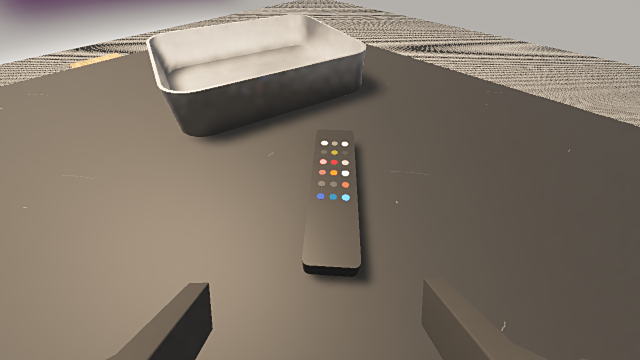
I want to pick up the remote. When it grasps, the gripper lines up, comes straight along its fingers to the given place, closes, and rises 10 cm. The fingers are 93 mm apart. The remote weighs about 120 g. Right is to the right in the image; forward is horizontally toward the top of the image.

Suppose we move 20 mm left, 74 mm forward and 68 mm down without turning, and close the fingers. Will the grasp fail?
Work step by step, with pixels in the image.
Open fingertips: (240, 232) and (348, 230)
Their height above the table: 14 mm
Way in: a finger hits the remote at (360, 252).
Answer: Yes.

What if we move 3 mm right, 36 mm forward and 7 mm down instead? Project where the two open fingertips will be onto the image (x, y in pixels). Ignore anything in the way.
(241, 239) and (405, 236)

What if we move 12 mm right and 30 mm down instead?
(252, 321) and (425, 317)

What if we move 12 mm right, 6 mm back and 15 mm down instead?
(243, 329) and (441, 324)

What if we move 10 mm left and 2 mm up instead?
(186, 305) and (401, 300)

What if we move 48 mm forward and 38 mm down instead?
(251, 244) and (384, 242)

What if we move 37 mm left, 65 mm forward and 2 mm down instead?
(185, 193) and (333, 190)

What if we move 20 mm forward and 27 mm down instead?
(237, 280) and (397, 277)

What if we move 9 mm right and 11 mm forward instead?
(237, 280) and (433, 276)
